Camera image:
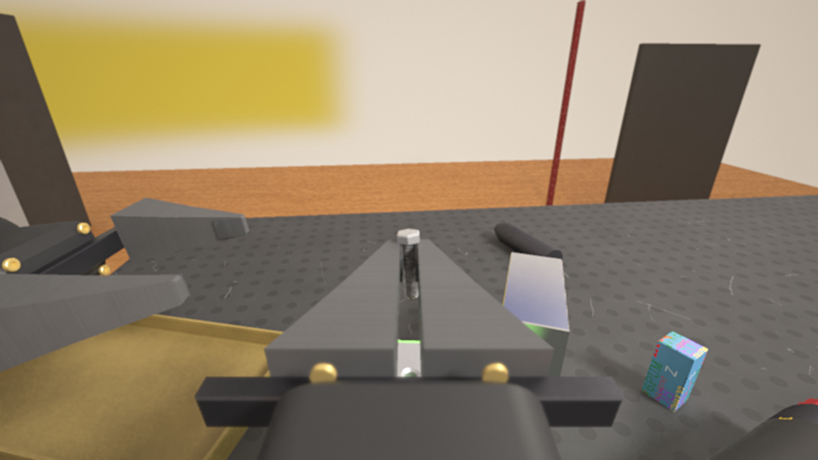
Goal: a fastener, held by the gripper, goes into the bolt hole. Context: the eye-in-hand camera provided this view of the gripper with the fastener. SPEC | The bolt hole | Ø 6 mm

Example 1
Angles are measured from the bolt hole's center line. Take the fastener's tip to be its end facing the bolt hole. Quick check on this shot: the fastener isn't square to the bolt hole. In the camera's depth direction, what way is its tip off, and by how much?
Toward the camera, 6°

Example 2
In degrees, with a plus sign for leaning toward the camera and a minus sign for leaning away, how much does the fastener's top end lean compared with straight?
-6°

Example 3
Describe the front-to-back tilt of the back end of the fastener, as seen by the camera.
Leaning away from the camera

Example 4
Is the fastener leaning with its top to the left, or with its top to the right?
Top to the left
